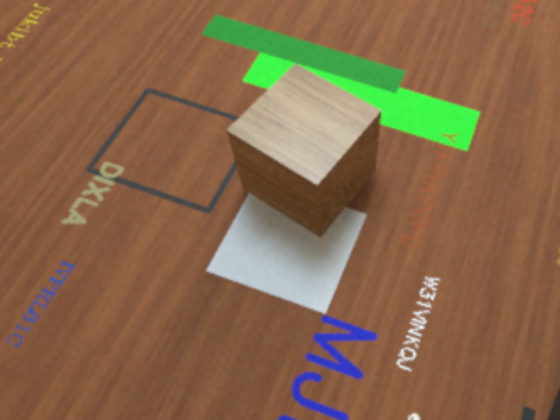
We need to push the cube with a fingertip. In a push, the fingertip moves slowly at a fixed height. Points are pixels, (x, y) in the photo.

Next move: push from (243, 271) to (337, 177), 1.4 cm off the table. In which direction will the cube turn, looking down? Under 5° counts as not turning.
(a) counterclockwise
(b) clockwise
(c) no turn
a
